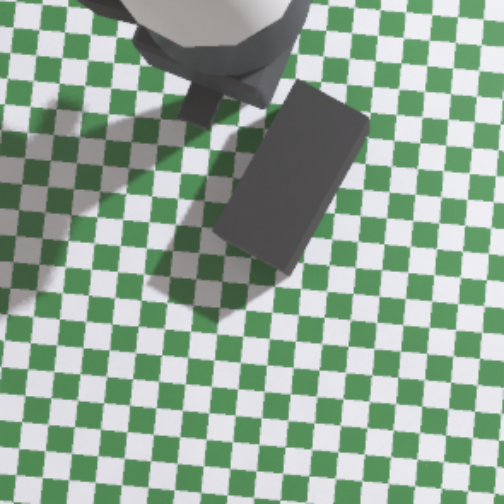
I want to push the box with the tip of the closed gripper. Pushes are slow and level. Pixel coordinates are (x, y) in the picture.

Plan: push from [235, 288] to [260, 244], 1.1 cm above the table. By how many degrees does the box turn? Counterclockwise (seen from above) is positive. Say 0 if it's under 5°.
0
